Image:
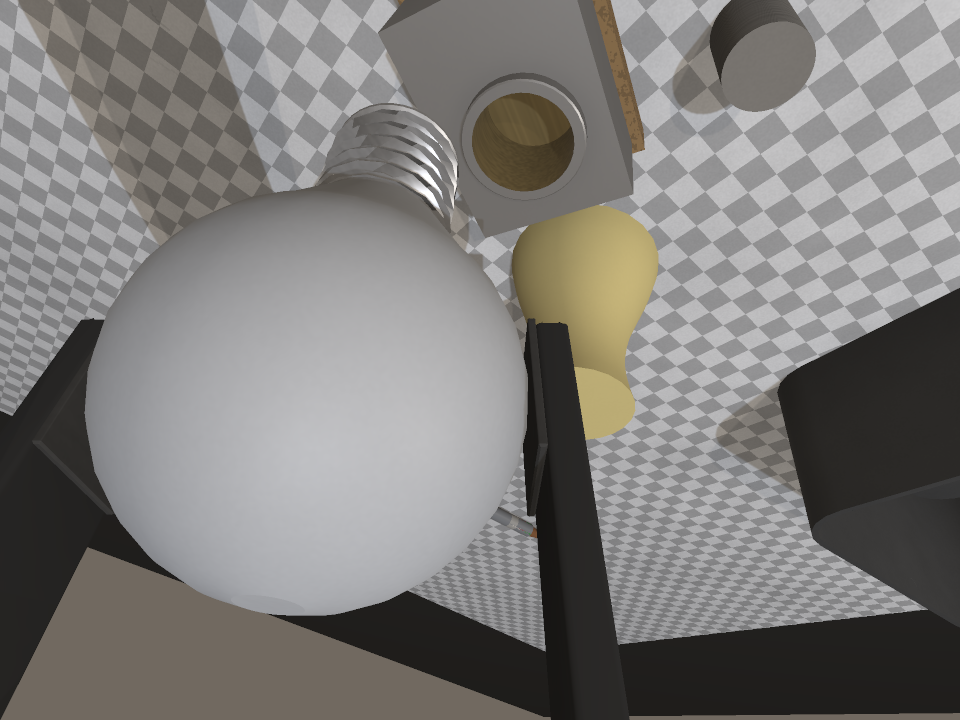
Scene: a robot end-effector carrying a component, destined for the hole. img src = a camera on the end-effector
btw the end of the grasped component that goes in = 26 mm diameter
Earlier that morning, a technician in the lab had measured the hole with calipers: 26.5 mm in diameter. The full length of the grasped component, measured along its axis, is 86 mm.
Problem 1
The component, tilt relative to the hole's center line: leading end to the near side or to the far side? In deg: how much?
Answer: 1° to the near side
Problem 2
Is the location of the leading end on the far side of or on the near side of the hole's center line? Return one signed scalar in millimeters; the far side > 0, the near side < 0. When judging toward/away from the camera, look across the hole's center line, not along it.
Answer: -4.1
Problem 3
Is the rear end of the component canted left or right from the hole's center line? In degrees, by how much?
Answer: 6° right
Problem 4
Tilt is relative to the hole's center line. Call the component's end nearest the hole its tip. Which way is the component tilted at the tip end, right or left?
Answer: Left
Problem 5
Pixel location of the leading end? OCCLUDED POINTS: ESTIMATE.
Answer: x=398, y=161
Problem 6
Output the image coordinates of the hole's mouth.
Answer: x=522, y=145
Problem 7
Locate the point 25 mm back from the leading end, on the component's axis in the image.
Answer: x=375, y=240
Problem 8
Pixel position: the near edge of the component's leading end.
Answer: x=411, y=109
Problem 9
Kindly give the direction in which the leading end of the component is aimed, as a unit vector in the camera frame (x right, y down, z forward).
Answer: [0.07, -0.78, 0.62]
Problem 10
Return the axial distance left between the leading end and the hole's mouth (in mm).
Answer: 34.7
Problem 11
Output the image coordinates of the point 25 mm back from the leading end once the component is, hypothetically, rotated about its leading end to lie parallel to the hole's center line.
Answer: x=360, y=233
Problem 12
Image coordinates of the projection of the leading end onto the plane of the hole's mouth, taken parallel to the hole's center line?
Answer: x=435, y=90
